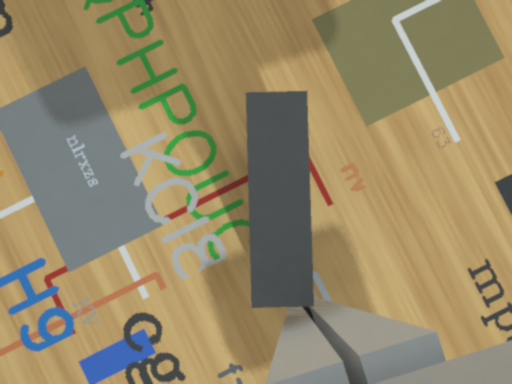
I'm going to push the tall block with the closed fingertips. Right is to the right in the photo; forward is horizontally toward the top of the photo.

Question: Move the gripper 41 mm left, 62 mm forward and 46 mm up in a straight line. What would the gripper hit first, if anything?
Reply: The tall block
